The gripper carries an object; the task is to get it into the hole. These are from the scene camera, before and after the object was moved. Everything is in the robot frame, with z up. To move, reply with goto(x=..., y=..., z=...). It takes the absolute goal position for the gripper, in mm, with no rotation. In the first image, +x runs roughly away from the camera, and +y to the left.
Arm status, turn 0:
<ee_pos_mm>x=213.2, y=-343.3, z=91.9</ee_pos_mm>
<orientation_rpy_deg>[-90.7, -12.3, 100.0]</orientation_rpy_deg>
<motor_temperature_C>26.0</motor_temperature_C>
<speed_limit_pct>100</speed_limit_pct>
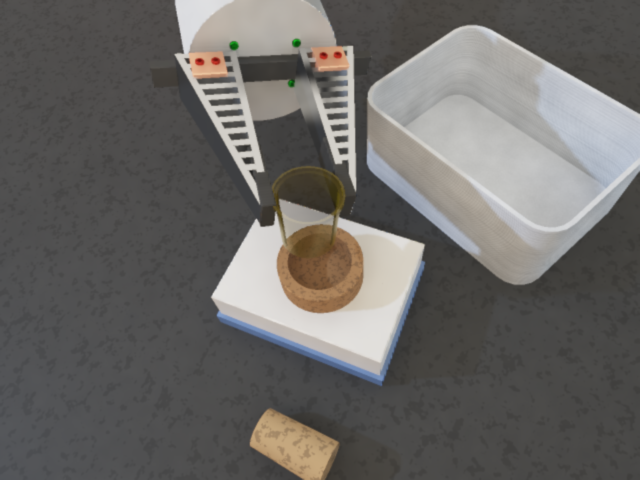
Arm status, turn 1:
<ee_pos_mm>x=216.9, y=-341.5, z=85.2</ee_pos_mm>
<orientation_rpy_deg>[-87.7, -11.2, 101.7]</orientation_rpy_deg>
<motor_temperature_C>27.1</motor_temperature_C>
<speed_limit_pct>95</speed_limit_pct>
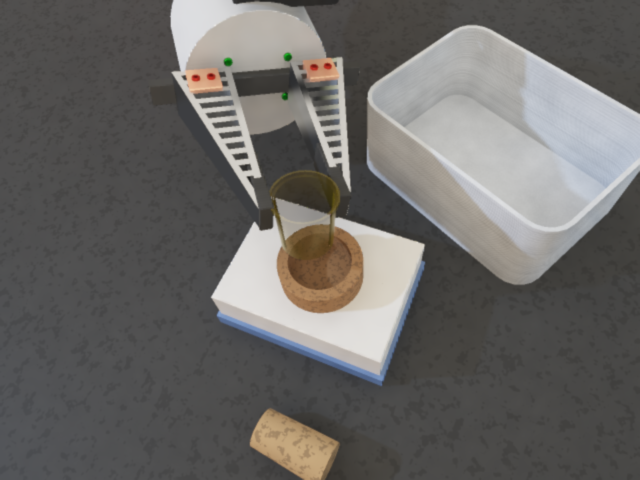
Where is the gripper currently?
x=216.9, y=-341.5, z=85.2
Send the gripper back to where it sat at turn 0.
goto(x=213.2, y=-343.3, z=91.9)
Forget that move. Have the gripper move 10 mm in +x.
goto(x=226.9, y=-341.5, z=85.2)
